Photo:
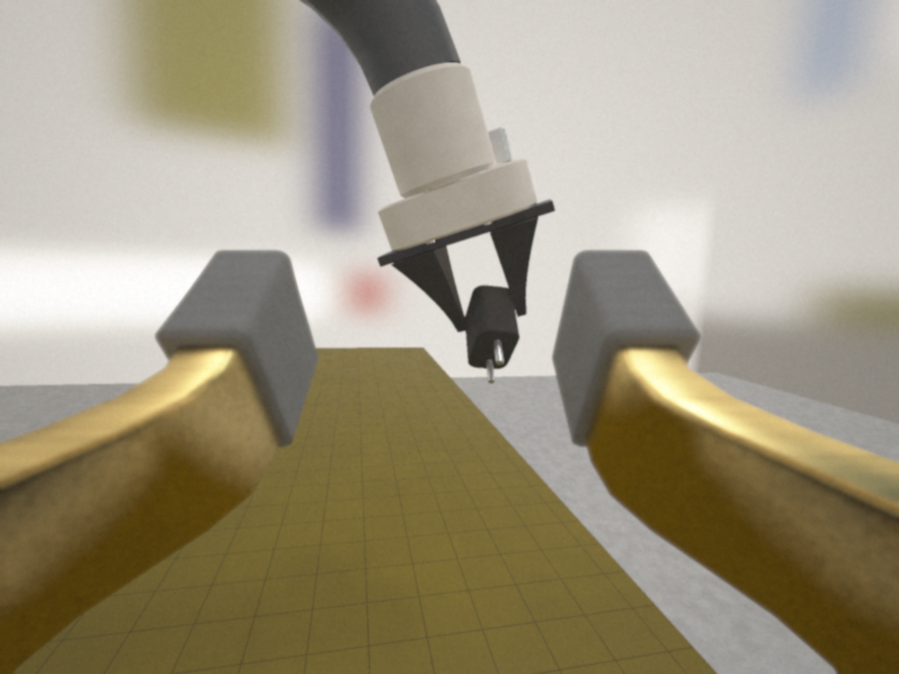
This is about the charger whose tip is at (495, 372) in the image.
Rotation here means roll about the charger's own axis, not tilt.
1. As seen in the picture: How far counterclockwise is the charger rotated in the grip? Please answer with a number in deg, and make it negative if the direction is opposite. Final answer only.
-31
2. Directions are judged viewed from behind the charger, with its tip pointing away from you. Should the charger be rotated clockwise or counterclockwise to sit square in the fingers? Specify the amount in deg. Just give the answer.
clockwise, 31 degrees
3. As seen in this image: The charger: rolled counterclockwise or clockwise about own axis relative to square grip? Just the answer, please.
clockwise
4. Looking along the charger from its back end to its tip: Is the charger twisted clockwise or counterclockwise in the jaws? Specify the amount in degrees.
counterclockwise, 31 degrees
